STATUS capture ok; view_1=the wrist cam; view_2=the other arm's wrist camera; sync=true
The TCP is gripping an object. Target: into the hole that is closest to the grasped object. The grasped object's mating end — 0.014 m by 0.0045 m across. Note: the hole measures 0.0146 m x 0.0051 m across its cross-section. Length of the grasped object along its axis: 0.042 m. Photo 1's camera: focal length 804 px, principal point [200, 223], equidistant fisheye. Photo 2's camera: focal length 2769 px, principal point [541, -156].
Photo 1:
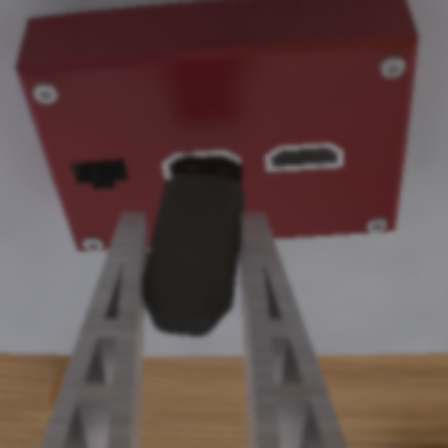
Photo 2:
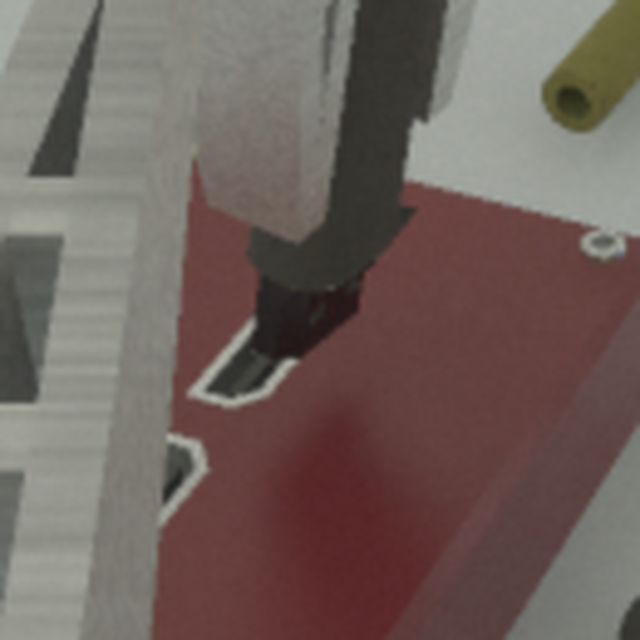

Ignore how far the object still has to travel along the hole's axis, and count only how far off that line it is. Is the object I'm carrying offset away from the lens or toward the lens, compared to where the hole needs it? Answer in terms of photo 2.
It's offset toward the lens.
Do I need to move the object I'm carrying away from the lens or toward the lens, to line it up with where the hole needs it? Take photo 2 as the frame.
I need to move it away from the lens.
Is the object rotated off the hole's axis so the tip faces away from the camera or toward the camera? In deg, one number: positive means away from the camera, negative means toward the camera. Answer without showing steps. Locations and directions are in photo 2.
-2
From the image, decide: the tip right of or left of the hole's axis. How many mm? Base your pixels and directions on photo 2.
right, 4.8 mm
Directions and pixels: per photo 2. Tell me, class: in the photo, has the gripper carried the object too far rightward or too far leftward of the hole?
It has carried it too far rightward.
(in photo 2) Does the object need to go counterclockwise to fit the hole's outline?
Yes
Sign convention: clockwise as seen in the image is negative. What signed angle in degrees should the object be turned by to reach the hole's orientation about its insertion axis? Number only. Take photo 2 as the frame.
6
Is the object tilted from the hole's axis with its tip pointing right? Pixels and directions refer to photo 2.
no
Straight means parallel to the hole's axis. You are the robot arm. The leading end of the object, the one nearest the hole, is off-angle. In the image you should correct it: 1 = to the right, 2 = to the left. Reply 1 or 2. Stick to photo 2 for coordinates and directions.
1
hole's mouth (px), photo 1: [201, 164]
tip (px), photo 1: [209, 164]
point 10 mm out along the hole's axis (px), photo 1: [201, 198]
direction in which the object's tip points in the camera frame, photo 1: [0.12, -0.69, 0.72]
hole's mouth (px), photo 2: [261, 354]
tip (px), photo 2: [310, 328]
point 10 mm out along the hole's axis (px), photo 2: [256, 271]
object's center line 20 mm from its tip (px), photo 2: [335, 149]
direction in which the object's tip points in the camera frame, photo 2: [-0.15, 0.90, 0.41]
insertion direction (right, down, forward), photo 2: [0.01, 0.89, 0.46]
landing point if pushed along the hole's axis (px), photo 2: [313, 385]
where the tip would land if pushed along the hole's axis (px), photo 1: [208, 140]
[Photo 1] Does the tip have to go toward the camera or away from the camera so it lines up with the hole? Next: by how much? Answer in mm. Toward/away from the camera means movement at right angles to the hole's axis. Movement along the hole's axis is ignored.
away, 7.1 mm
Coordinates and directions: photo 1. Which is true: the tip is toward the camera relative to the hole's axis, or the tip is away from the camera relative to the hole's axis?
toward
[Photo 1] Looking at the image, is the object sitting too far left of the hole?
No
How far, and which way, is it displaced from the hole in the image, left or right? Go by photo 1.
1.7 mm right
